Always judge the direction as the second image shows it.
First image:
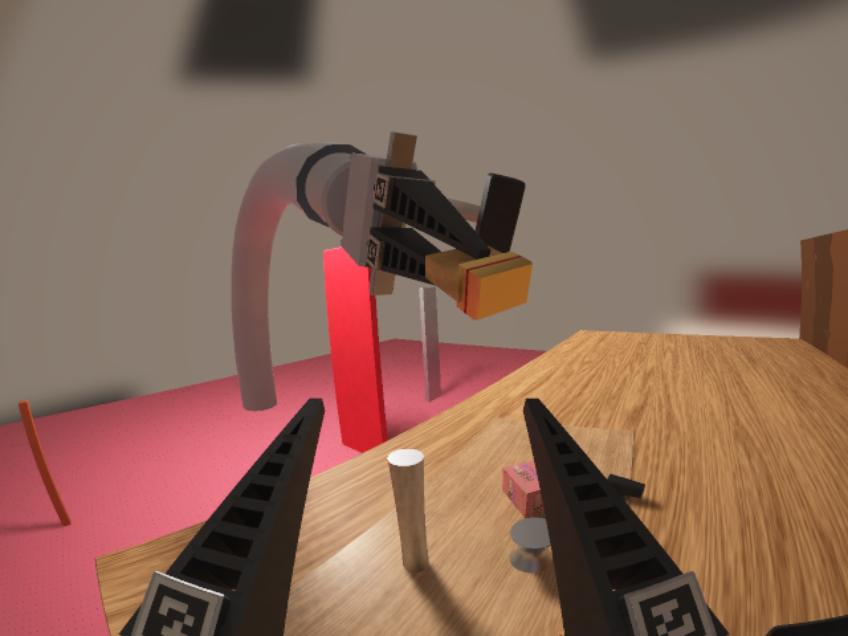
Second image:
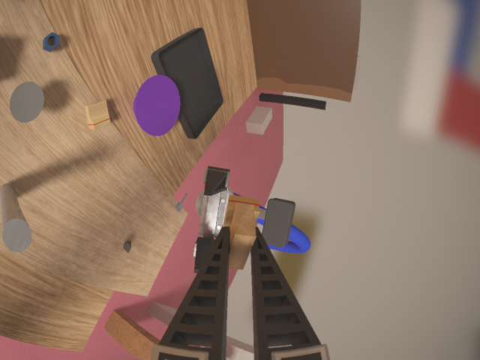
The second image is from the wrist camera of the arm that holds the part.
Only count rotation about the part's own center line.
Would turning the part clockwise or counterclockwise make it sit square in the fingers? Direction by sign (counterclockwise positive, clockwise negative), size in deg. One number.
+11
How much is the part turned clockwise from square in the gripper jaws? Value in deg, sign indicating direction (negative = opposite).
+11
